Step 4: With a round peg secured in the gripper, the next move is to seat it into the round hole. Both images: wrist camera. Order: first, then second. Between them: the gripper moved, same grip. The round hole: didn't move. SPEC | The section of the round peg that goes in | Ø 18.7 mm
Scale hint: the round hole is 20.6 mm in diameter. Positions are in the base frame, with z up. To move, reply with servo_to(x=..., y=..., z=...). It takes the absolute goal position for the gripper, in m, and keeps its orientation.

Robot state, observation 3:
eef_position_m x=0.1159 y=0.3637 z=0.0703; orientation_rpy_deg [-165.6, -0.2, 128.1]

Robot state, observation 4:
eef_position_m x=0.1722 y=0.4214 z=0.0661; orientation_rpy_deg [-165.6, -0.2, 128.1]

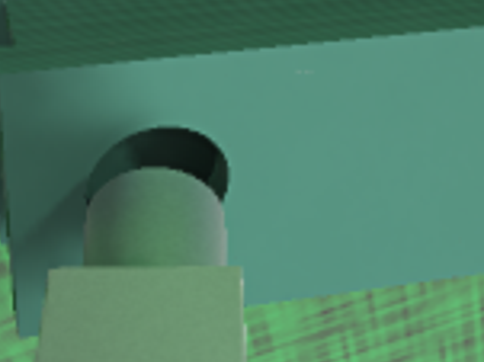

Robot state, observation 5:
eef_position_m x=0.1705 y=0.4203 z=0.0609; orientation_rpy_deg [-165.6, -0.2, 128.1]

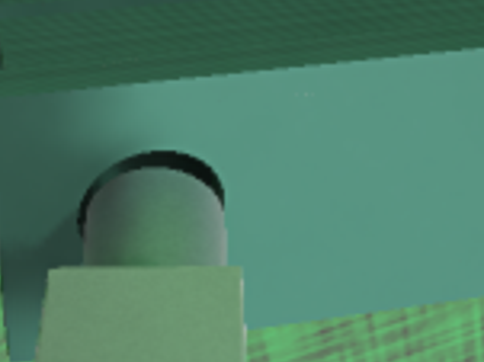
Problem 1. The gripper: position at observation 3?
x=0.1159 y=0.3637 z=0.0703
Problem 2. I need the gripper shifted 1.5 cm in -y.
servo_to(x=0.1705, y=0.4053, z=0.0609)
